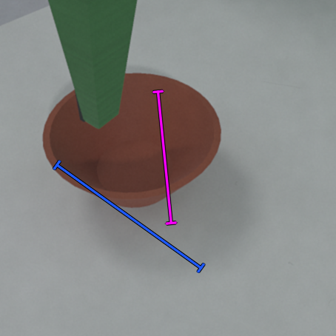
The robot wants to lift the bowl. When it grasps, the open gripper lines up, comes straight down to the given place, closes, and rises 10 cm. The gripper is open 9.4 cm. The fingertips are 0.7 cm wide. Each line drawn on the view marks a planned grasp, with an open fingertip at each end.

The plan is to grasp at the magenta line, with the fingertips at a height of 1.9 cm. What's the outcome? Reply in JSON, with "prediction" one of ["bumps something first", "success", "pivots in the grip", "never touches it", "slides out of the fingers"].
{"prediction": "success"}
